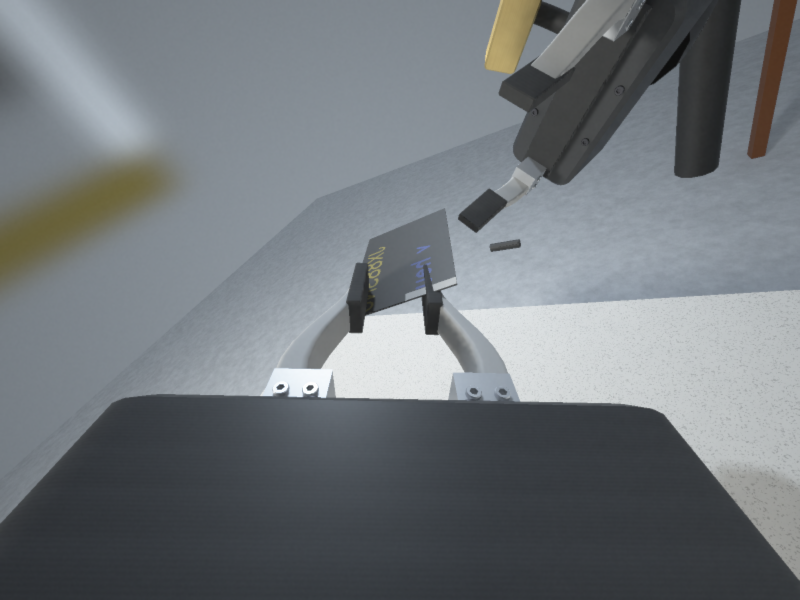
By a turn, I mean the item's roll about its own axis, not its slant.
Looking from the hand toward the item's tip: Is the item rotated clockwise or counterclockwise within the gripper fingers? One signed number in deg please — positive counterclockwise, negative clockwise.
27
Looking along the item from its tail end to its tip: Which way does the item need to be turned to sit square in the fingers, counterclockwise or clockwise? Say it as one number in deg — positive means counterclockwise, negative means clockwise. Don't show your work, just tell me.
-27
